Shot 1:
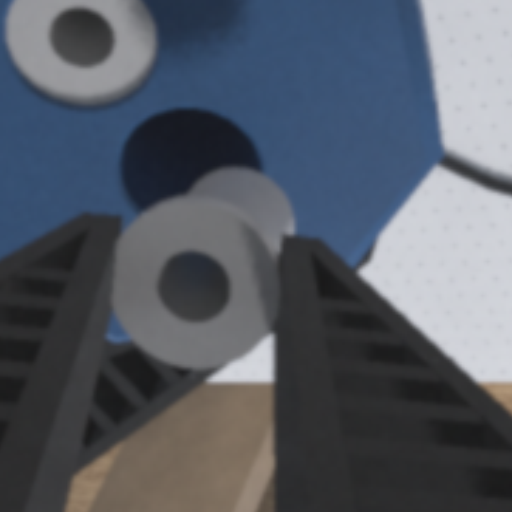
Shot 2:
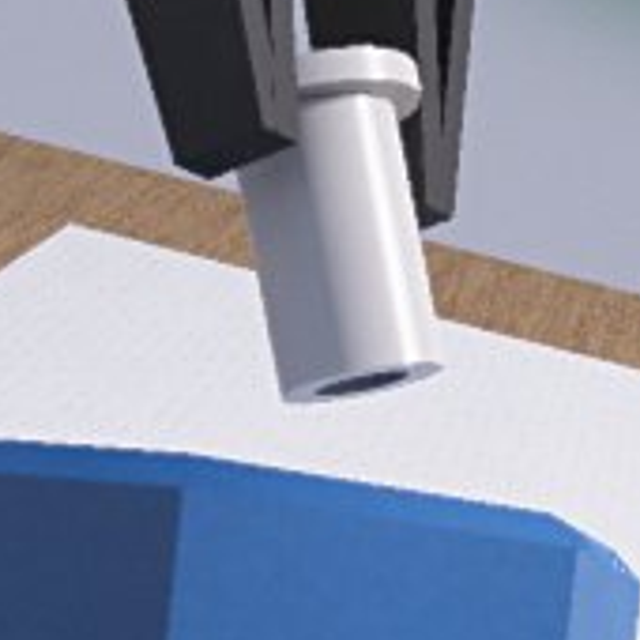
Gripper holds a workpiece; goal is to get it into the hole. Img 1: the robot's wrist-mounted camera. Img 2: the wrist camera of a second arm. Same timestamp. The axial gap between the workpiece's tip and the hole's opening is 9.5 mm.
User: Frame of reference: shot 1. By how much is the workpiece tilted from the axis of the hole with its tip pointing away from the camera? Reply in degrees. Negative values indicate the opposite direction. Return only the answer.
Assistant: 15
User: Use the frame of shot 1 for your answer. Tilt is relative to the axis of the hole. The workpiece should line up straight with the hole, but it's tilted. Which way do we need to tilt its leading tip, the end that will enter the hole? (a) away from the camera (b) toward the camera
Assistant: b
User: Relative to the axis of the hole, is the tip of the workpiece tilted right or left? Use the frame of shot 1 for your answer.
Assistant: right
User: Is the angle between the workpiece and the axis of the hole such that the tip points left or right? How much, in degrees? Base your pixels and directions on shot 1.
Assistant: right, 10 degrees
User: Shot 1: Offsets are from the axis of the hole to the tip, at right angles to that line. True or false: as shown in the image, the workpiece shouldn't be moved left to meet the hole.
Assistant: False
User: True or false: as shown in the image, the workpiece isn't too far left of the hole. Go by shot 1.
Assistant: True
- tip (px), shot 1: [238, 222]
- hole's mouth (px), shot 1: [190, 172]
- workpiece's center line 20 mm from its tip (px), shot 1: [193, 286]
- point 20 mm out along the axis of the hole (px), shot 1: [173, 279]
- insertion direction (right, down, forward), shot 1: [-0.02, -0.55, 0.83]
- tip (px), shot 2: [362, 383]
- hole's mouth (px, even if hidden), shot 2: [303, 512]
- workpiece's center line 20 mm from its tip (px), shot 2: [304, 92]
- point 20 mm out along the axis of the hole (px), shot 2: [336, 206]
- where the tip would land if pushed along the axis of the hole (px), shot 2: [346, 523]
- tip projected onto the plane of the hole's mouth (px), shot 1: [242, 174]
